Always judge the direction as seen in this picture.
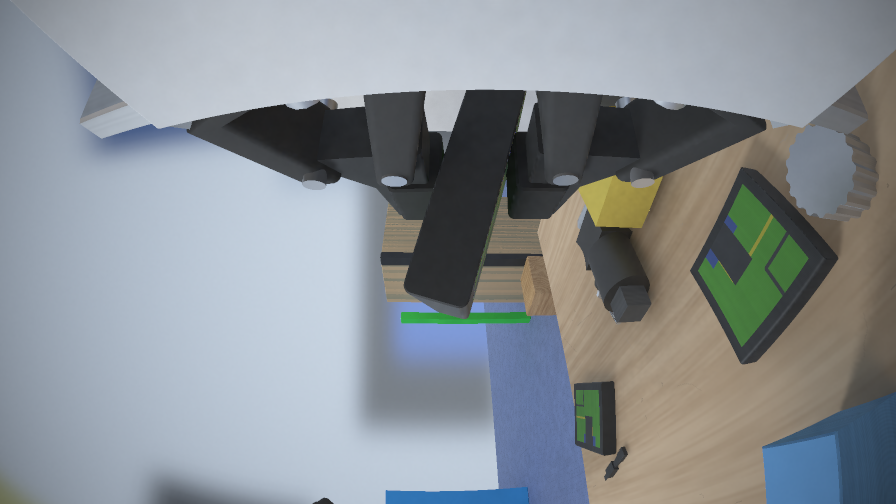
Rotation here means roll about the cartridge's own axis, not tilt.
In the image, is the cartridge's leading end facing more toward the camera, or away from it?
away
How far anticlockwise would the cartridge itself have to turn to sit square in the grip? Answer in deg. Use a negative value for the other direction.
16
